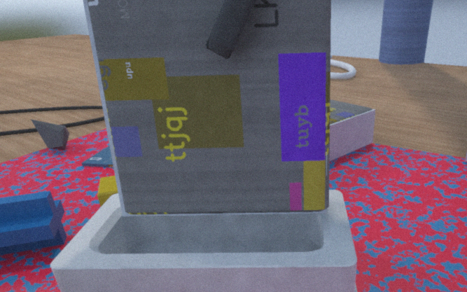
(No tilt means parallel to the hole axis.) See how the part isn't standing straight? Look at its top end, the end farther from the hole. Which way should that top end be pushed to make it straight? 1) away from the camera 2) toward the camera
2
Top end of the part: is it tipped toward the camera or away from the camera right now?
away
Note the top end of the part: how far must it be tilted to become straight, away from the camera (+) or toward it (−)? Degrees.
-9°
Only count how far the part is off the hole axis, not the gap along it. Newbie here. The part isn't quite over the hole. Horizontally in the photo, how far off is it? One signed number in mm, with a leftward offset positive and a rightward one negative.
-5.7 mm
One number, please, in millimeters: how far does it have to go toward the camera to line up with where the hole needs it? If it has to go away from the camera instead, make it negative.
+4.3 mm
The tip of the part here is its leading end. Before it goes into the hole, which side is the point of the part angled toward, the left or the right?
It's angled toward the left.
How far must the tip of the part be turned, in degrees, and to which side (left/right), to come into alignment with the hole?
2 degrees, right
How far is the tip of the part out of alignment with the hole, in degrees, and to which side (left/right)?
2 degrees, left
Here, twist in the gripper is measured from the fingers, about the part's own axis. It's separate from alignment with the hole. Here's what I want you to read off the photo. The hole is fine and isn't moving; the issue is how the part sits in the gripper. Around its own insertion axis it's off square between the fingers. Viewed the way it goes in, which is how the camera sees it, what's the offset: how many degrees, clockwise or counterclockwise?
16 degrees clockwise
